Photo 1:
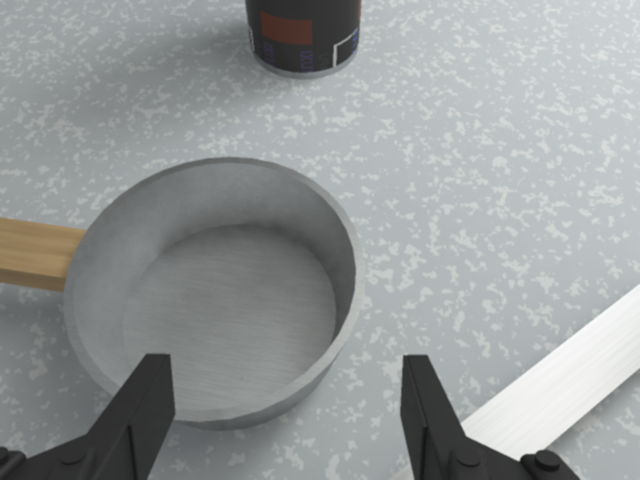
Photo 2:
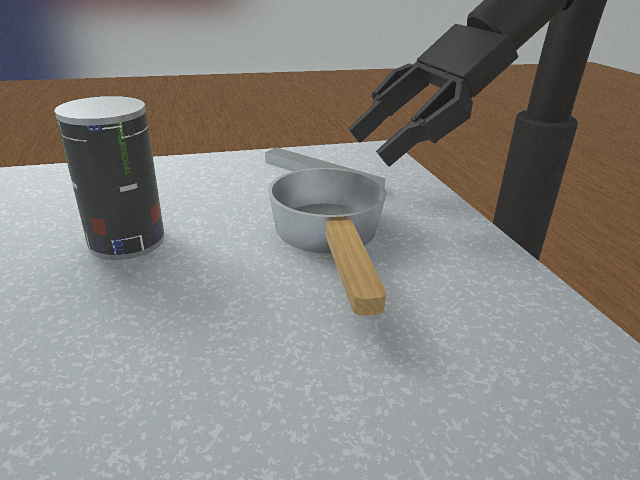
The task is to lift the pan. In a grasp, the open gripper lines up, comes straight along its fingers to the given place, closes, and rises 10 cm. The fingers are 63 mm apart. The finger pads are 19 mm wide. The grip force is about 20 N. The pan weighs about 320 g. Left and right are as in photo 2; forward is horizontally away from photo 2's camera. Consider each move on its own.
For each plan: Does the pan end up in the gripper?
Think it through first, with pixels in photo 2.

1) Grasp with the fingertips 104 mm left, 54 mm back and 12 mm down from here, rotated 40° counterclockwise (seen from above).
Open fingertips: [228, 170] and [284, 185]
Their height above the table: 54 mm
Way in: clear.
Between the pads: nothing. They close 10 mm to the side of it.
Answer: No

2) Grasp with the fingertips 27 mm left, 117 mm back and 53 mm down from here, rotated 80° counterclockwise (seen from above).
Open fingertips: [304, 257] and [379, 252]
Their height above the table: 13 mm
Way in: a finger hits the pan at [377, 203].
Answer: No
